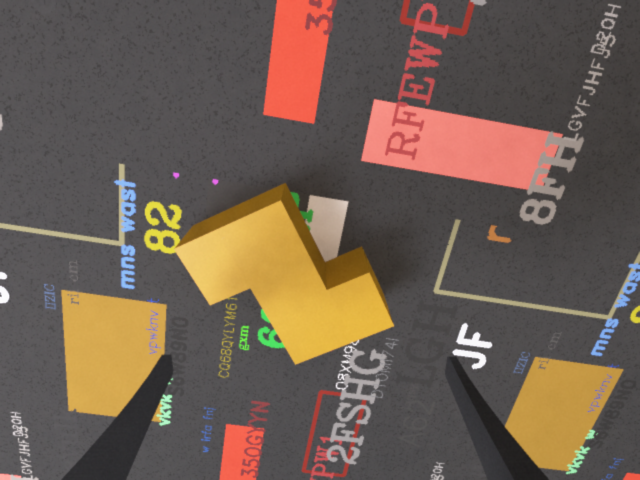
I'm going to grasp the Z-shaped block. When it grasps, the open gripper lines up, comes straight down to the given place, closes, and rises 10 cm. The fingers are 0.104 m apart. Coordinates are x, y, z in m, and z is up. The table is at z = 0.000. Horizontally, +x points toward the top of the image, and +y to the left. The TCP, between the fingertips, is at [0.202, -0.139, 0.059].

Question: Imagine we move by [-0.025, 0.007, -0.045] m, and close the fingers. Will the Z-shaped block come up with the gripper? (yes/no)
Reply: no

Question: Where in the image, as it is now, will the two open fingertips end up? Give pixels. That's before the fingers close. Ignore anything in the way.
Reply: [193, 346] and [400, 348]

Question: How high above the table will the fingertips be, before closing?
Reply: 0.014 m

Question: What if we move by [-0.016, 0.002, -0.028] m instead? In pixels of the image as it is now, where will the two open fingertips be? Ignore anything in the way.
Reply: [192, 351] and [419, 353]

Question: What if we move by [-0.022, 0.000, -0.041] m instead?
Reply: [204, 345] and [416, 347]

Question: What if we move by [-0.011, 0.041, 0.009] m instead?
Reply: [55, 404] and [339, 406]

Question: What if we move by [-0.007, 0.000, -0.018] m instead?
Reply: [187, 348] and [432, 350]

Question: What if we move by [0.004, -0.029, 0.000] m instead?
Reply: [249, 351] and [524, 354]

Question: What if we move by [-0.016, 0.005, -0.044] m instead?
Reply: [195, 332] and [406, 334]

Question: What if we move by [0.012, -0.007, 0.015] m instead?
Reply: [174, 361] and [484, 364]
